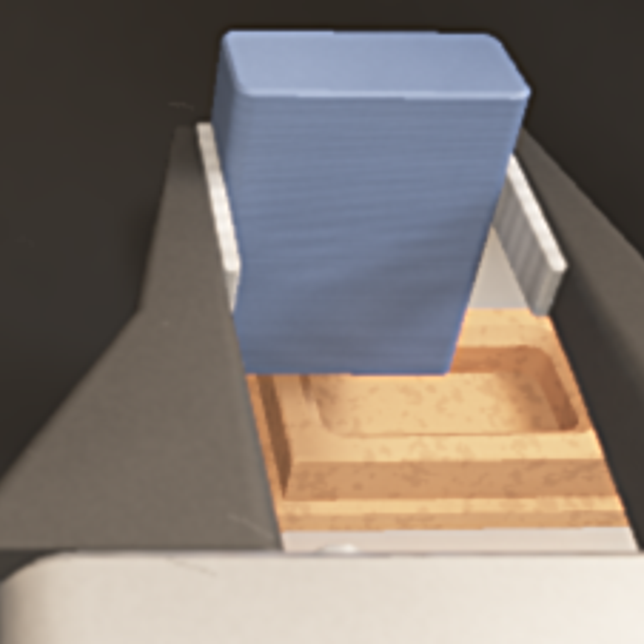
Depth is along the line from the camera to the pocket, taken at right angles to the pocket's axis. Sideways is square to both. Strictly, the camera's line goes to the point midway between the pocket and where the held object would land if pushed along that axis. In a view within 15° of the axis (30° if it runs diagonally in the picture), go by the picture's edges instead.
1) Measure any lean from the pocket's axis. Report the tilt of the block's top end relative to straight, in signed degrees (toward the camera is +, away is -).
-5°
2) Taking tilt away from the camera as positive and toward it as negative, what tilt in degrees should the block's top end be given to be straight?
-5°
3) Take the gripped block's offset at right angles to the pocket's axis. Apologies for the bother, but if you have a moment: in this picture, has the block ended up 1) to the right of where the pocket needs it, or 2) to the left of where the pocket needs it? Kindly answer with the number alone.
2
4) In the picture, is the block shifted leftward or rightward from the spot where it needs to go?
It's shifted leftward.
